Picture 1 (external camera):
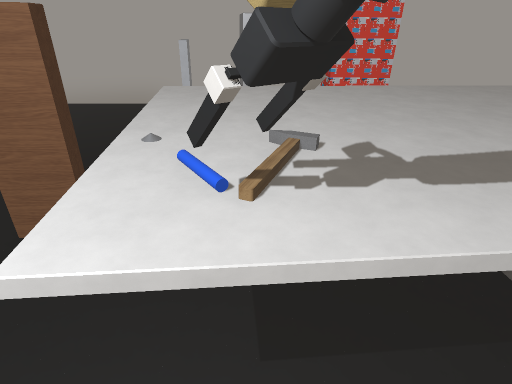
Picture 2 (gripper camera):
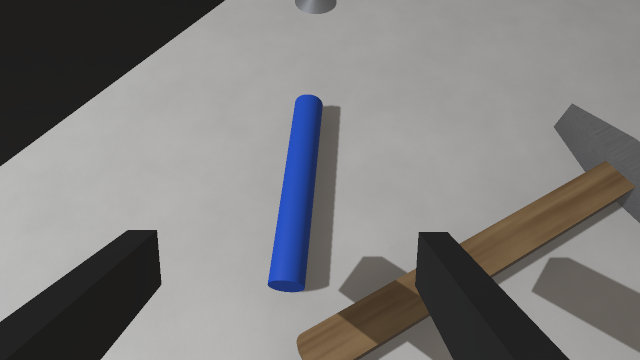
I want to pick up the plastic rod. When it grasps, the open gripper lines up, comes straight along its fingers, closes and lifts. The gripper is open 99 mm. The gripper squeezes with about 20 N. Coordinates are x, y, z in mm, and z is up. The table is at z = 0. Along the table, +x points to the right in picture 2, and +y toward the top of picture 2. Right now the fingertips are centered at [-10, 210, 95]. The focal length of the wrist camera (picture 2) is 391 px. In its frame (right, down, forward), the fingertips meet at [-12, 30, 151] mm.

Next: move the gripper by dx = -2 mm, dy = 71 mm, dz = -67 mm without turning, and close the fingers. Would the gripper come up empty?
Yes.
